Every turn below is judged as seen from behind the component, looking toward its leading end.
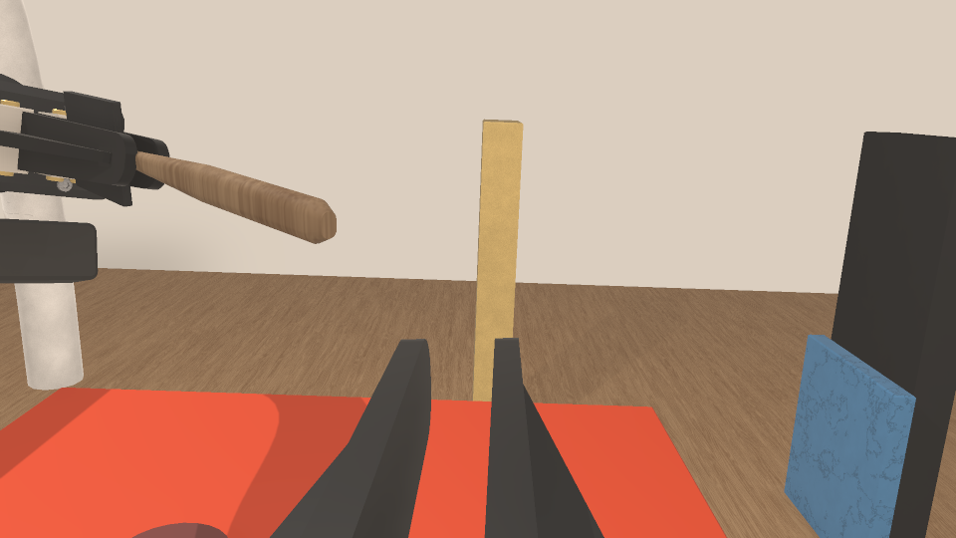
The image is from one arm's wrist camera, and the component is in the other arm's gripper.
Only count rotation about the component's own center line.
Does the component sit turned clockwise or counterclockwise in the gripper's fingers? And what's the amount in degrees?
clockwise, 14°
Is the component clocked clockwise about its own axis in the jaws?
yes
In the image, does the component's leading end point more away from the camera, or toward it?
toward
